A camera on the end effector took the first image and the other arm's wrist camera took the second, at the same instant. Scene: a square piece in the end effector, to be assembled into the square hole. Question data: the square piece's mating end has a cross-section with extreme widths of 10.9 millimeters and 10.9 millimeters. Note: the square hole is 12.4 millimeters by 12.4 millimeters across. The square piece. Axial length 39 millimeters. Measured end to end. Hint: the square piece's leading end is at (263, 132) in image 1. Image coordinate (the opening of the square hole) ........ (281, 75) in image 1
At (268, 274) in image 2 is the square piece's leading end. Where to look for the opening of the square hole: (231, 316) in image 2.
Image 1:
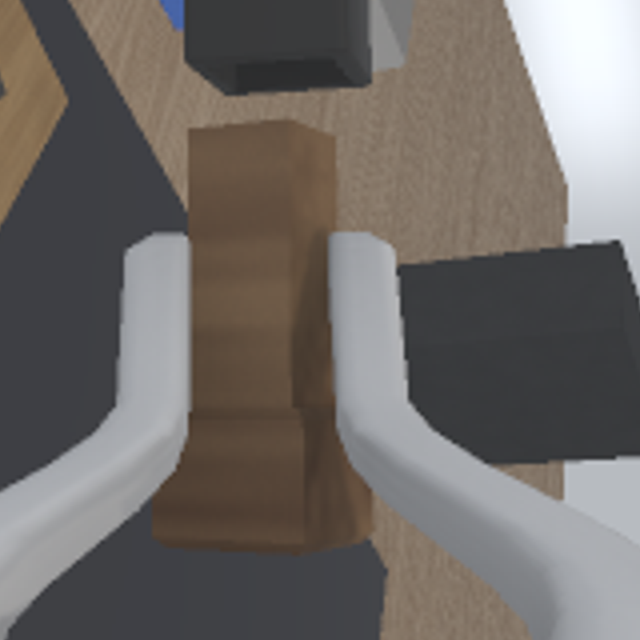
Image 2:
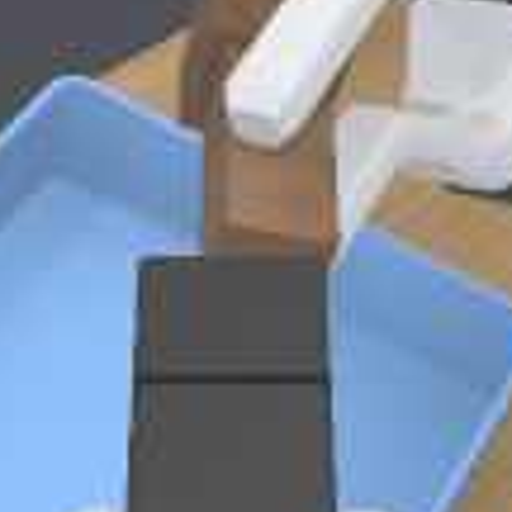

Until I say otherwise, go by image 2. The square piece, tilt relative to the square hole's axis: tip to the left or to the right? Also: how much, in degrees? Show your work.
Tip at (268, 274)
30 mm back along its center line: (264, 70)
If it were straight, that would be at (264, 67)
The difference has a component of 0.0 px to the left
At about 9.47 px/mm, that's 0.0 / 9.47 = 0.0 mm
Its back end leans asin(0.0 / 30) = 0° that way
=> 0°
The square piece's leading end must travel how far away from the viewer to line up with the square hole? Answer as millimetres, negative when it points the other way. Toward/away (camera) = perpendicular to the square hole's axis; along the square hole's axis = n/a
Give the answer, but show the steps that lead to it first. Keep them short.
Image 2: tip at (268, 274), square hole at (231, 316)
Image 1: tip at (263, 132), square hole at (281, 75)
Let g be the gap along the axis, d the offset away from image 2's camera, and s the offset to the right in image 2
s ≈ 3.5 mm
In image 2 it looks 4.0 mm out along the axis: 0.74 g - 0.67 d + 0.01 s = 4.0
In image 1 it looks -1.9 mm across the axis (right is positive): -0.98 d - 0.19 s = -1.9
Solving: g = 6.5 mm, d = 1.3 mm
=> -1.3
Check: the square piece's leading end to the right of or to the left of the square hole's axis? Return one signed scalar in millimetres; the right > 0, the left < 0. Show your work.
Tip at (268, 274), square hole at (231, 316)
Gap along the axis ≈ 6.5 mm
Pushed straight in, it lands at (269, 325)
Its miss has a component of 38.0 px to the right
Scale that way ≈ 10.95 px/mm
Offset = 38.0 / 10.95 = 3.5 mm
=> 3.5
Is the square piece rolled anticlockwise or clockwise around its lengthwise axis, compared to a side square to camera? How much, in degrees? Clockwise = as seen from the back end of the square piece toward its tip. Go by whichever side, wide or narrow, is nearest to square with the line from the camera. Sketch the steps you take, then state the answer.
Across its tip, its midline runs from (212, 264) to (324, 284)
Square to the camera, that would run from (210, 275) to (326, 273)
So it's rolled about 16° anticlockwise
=> 16° anticlockwise
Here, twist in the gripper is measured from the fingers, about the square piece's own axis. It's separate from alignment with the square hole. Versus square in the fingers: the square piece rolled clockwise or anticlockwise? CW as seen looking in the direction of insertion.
anticlockwise
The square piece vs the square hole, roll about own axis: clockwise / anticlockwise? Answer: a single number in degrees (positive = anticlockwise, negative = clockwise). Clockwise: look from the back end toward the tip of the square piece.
14
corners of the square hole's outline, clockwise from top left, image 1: (206, 66), (330, 57), (352, 84), (237, 92)
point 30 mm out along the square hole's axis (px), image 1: (288, 377)
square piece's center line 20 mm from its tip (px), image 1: (264, 339)
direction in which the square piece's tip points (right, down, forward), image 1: [0.00, -0.97, 0.25]
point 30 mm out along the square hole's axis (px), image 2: (231, 98)
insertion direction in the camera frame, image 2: [0.00, 0.75, -0.66]
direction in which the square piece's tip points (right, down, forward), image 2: [0.00, 0.74, -0.67]
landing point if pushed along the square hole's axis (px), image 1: (262, 69)
